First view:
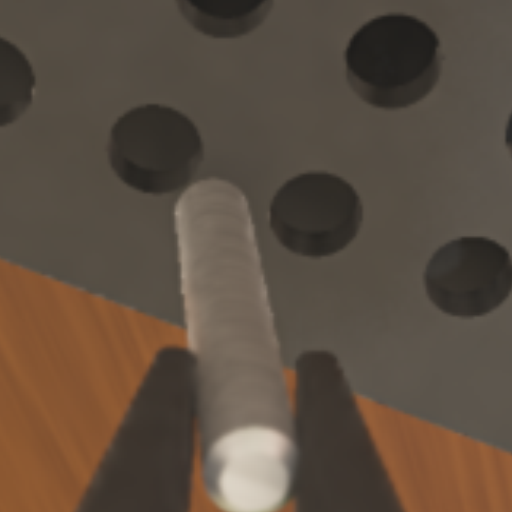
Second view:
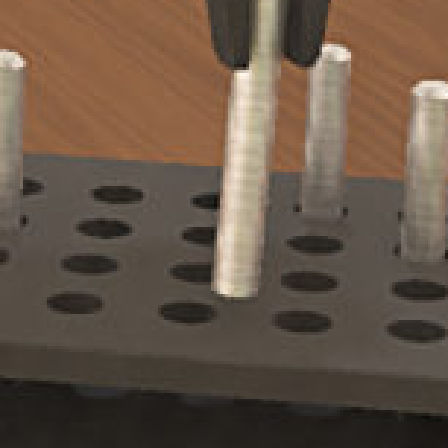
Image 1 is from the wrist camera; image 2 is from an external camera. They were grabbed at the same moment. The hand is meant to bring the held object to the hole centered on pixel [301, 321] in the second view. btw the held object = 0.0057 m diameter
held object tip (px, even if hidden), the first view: [211, 209]
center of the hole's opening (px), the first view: [315, 215]
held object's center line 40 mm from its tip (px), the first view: [250, 457]
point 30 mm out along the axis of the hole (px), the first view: [329, 412]
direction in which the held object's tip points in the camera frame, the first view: [-0.07, -0.49, 0.87]
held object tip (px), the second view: [233, 297]
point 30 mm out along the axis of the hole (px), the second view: [315, 86]
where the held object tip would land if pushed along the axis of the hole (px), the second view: [232, 320]
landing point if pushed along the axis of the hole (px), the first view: [212, 193]
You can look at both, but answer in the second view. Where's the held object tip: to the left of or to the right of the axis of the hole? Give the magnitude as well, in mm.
left, 8.4 mm
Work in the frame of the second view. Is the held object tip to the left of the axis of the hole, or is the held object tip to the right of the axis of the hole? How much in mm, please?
left, 8.4 mm
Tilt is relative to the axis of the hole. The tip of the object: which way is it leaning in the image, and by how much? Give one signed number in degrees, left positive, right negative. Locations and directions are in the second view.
3°
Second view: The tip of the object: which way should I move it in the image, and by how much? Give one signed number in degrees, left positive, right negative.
-3°
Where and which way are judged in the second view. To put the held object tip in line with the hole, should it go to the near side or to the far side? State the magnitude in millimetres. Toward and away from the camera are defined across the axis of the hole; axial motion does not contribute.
far side, 1.1 mm
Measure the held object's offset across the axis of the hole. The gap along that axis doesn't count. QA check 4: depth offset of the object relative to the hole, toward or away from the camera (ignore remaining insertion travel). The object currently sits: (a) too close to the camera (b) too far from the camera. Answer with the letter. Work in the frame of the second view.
a
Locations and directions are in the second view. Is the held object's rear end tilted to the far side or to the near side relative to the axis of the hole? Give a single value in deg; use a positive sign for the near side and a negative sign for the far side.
-6
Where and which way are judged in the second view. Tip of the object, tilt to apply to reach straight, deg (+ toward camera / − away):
-6°
